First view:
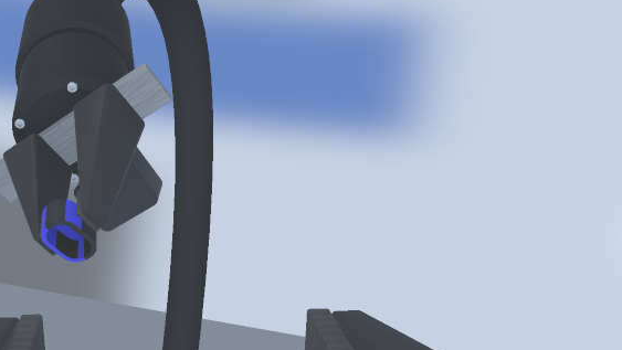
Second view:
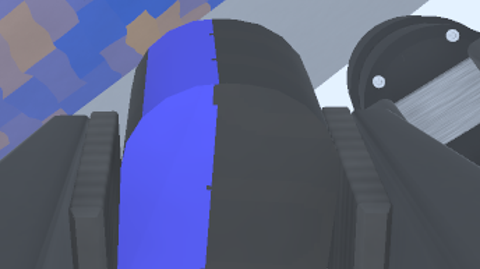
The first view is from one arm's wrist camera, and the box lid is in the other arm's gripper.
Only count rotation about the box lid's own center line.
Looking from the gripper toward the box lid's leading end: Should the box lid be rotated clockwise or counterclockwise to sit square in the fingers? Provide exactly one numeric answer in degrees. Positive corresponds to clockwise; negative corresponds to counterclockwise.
-5

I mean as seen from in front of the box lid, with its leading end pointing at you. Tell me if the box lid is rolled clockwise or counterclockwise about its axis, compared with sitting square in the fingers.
Counterclockwise

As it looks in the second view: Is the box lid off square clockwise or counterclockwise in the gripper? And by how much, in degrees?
Clockwise, 5°
